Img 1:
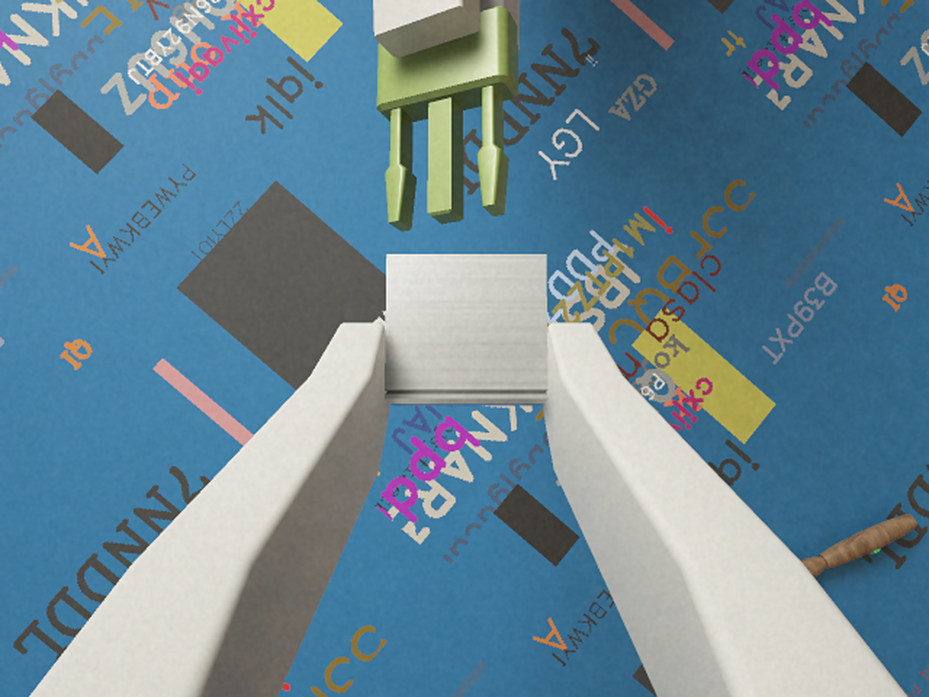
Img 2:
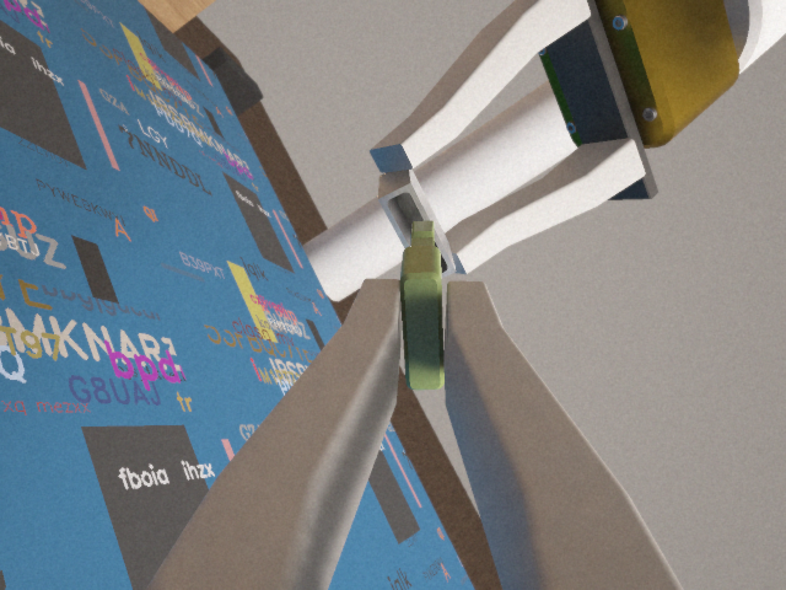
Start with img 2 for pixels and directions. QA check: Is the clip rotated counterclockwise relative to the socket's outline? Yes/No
No
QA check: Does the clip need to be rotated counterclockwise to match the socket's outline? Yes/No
Yes
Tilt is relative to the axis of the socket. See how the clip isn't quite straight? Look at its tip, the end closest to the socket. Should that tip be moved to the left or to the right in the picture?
Left
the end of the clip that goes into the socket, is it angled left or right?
right
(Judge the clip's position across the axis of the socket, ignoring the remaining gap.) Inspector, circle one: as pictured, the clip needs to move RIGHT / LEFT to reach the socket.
Left
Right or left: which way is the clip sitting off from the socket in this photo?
right
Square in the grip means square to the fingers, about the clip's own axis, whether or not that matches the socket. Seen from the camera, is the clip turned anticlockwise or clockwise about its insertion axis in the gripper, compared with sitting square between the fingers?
Anticlockwise
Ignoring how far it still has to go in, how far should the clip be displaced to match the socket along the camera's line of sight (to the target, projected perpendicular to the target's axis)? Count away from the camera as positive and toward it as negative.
-4 mm
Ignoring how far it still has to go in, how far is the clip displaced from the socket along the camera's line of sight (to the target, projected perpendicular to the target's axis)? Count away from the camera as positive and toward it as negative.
+4 mm
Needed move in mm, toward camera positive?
4 mm
